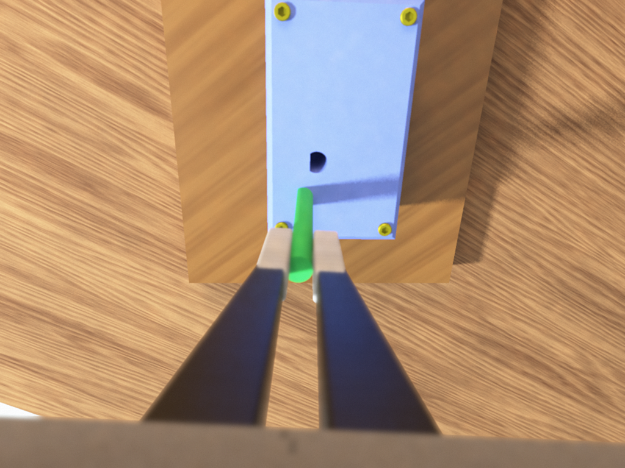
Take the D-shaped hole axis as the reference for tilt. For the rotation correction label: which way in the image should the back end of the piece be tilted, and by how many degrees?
Right, 3°

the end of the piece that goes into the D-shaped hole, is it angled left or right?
right

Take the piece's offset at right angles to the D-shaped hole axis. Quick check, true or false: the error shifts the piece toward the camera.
False

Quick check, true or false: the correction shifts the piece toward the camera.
True

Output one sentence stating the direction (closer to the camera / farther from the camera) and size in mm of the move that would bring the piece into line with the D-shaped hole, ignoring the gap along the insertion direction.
Move it 12.5 mm closer to the camera.

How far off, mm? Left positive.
7.0 mm

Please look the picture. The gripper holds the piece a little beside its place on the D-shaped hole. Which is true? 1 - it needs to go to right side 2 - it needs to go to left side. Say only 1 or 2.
1
